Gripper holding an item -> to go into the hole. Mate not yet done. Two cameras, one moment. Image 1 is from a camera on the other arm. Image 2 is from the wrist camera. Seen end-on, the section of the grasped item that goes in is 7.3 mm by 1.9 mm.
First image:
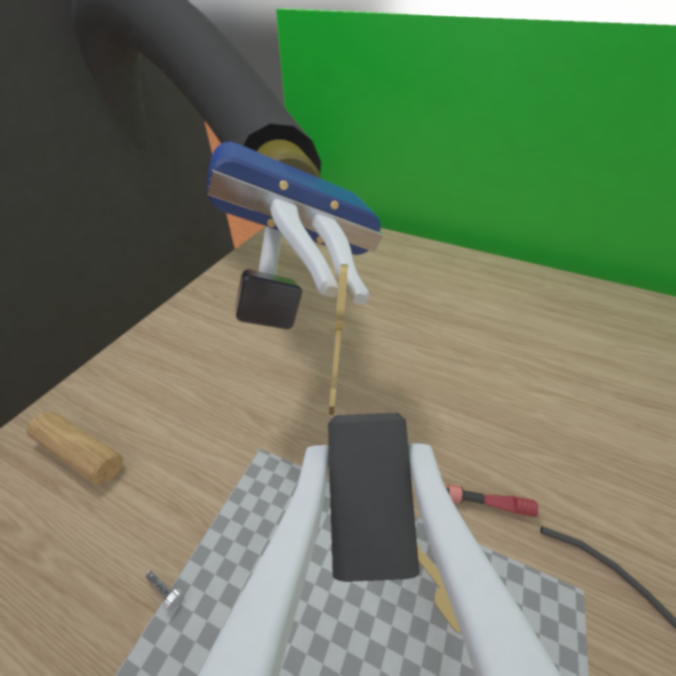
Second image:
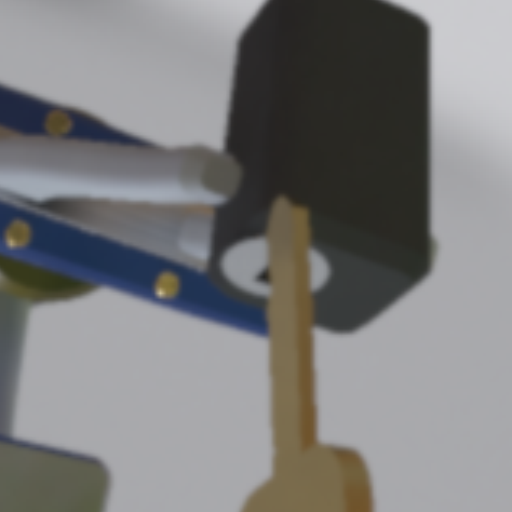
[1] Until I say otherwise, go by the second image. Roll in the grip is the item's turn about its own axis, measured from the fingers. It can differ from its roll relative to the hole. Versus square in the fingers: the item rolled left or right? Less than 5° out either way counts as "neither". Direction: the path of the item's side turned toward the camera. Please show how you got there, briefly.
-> Across its tip, its midline runs from (277, 199) to (293, 202)
Square in the fingers, that would run from (276, 201) to (293, 200)
So it's rolled about 27° right
Answer: Right
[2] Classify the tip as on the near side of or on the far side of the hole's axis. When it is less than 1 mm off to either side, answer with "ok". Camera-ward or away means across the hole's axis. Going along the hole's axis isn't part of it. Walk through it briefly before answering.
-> The second image: tip at (285, 201), hole at (275, 268)
The first image: tip at (331, 414), hole at (347, 415)
Let g be the gap along the axis, d the offset away from the second image's camera, and s the offset to the right in the second image
s ≈ 0.4 mm
In the second image it looks -7.7 mm out along the axis: 0.84 g + 0.54 d = -7.7
In the first image it looks 0.5 mm out along the axis: 1.0 g + 0.02 d - 0.01 s = 0.5
Solving: g = 0.8 mm, d = -15.5 mm
Answer: Near side
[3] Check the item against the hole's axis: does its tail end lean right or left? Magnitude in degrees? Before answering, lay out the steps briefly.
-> Tip at (285, 201)
30 mm back along its center line: (293, 454)
If it were straight, that would be at (262, 444)
The difference has a component of 32.1 px right
At about 10.03 px/mm, that's 32.1 / 10.03 = 3.2 mm
Its tail end leans asin(3.2 / 30) = 6° that way, so its tip points left
Answer: Right, 6°
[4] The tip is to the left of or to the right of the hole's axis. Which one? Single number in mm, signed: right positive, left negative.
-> 0.4
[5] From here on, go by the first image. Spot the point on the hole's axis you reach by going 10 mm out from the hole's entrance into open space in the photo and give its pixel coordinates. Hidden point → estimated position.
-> (345, 385)
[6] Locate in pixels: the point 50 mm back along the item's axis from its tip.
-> (342, 289)
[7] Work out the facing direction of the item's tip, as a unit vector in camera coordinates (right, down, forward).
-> [-0.08, 0.97, -0.25]
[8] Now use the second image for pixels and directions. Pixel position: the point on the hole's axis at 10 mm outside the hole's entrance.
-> (268, 338)
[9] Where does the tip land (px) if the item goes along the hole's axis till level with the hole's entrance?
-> (285, 195)
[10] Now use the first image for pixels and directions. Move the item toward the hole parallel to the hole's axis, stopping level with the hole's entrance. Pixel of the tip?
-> (331, 417)
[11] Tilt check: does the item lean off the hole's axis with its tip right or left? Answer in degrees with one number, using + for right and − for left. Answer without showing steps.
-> -7
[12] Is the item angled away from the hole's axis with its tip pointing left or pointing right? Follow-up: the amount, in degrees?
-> Left, 7°
